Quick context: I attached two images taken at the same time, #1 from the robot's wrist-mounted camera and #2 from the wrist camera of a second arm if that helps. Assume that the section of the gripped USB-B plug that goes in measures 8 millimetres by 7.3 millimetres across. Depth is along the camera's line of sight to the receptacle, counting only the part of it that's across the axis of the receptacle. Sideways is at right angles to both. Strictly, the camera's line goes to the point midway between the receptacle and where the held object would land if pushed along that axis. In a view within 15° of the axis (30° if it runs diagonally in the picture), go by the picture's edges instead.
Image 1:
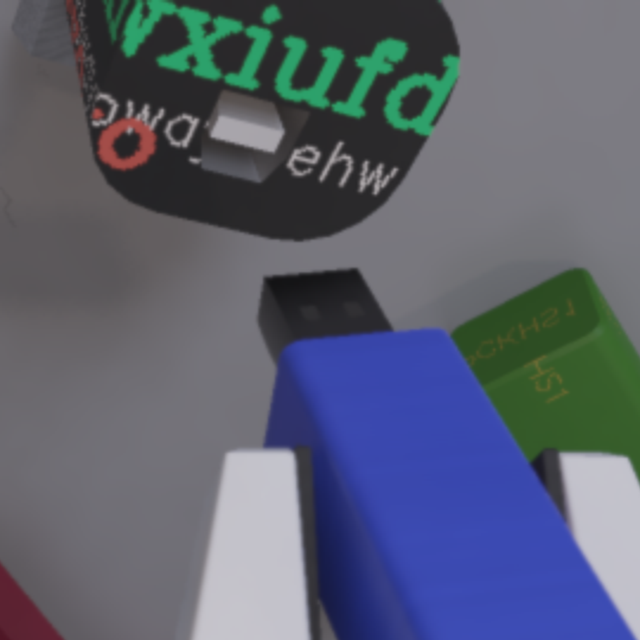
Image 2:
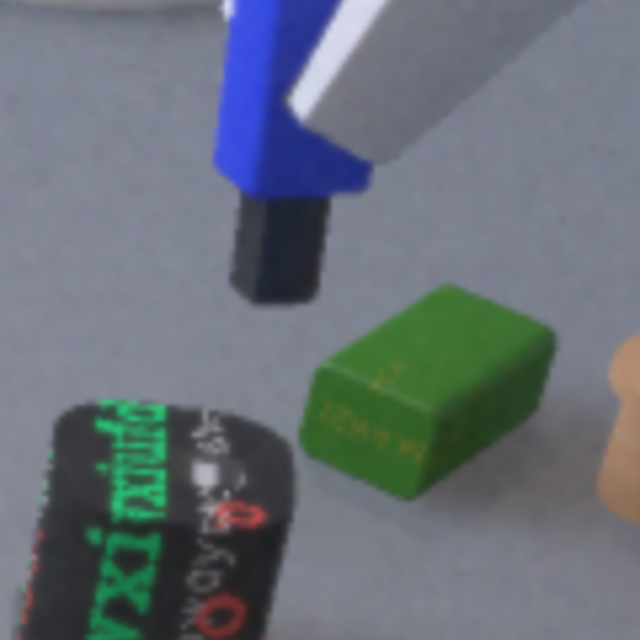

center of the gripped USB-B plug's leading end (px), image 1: [303, 307]
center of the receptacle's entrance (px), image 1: [248, 139]
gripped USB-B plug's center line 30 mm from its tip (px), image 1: [434, 561]
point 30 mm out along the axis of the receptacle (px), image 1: [318, 357]
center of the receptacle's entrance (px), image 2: [207, 468]
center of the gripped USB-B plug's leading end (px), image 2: [274, 295]
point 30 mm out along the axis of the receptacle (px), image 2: [264, 199]
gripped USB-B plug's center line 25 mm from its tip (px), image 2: [306, 51]
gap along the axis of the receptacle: 19 mm
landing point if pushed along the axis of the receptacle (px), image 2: [238, 461]
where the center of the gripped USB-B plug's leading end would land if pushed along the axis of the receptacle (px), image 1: [261, 177]

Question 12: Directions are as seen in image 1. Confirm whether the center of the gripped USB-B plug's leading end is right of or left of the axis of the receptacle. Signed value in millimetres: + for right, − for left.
0

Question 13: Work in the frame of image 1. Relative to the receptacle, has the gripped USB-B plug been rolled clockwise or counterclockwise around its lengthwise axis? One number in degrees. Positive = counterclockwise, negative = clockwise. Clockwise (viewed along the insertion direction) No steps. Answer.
17

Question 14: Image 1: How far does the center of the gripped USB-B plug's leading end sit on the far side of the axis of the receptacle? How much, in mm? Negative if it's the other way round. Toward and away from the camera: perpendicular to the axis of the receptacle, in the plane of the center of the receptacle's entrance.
4

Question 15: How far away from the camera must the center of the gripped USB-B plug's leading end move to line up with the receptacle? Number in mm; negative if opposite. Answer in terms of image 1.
-4

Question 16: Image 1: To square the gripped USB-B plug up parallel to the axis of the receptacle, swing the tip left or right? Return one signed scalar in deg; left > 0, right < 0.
-6

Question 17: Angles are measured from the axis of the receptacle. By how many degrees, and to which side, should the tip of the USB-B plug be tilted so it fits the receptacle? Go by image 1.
6° to the right
